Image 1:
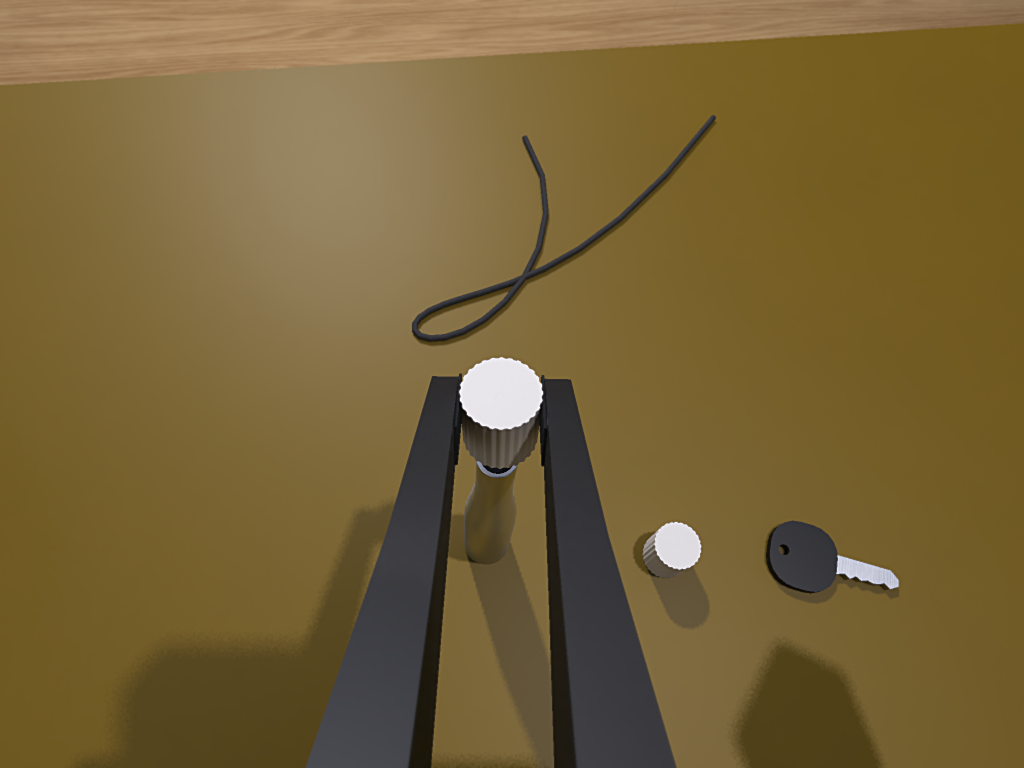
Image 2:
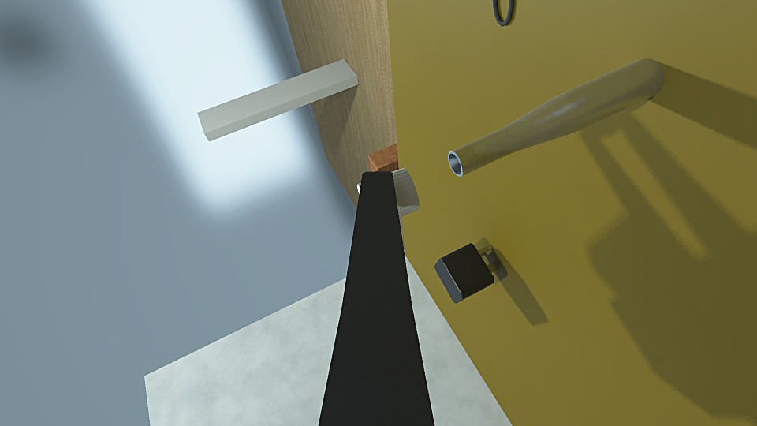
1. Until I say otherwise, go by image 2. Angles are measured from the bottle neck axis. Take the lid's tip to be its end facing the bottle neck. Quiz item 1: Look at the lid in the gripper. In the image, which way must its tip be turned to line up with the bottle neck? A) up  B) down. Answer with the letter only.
A
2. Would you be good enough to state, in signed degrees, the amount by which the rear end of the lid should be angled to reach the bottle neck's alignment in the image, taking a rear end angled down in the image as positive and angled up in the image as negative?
+5°
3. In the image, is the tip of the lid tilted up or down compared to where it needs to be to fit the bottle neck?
down
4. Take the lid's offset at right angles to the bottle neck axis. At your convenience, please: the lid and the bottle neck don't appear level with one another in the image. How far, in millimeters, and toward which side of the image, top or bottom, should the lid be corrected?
Toward the top, 1.6 mm
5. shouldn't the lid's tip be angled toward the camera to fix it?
no
